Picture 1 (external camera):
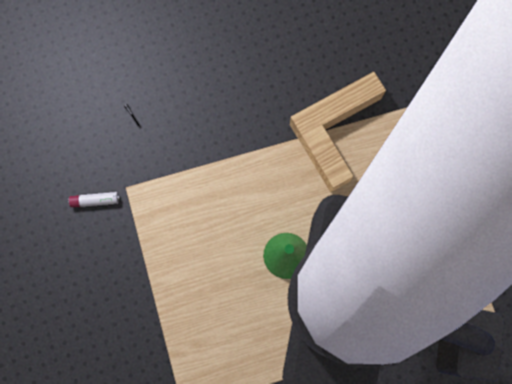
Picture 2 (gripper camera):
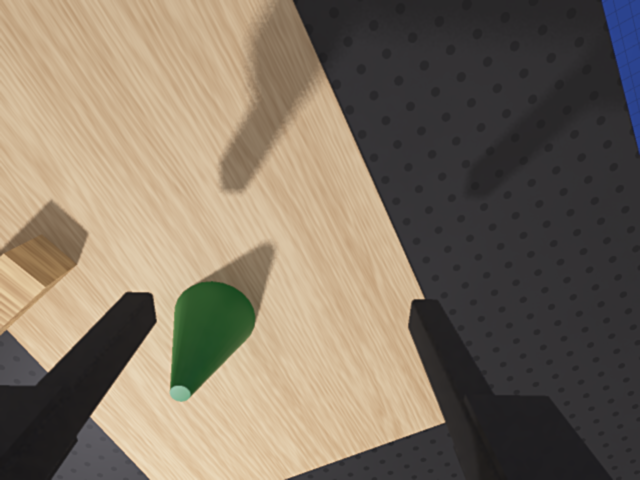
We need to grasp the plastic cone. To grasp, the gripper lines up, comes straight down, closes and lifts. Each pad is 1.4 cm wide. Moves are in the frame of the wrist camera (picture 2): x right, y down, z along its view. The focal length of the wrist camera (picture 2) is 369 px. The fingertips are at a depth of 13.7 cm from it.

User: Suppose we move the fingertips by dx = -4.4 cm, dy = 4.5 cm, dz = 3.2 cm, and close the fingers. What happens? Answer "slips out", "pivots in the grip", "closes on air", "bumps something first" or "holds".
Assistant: closes on air
